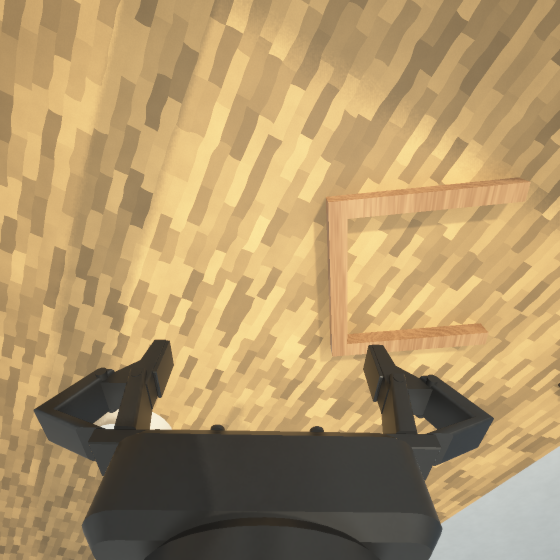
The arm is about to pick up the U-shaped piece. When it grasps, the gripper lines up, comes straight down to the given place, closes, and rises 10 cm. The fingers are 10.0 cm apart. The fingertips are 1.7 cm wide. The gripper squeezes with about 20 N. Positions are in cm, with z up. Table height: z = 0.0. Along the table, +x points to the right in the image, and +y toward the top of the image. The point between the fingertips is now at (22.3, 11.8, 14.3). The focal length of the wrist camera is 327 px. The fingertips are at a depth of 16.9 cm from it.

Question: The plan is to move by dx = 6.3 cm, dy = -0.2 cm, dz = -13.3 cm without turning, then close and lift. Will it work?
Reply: Yes
